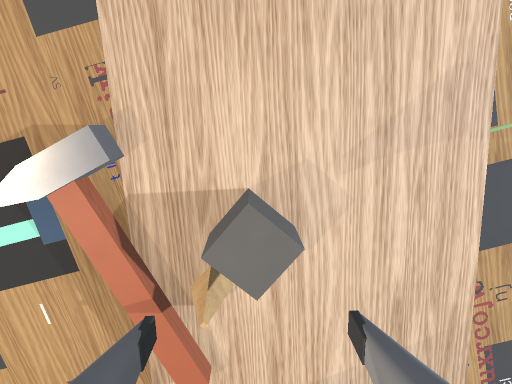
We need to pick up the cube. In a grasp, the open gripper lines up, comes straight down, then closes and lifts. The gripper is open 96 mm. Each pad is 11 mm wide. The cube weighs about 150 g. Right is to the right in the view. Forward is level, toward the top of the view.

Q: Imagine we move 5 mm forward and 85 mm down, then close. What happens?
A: It's held firmly, and lifts cleanly.
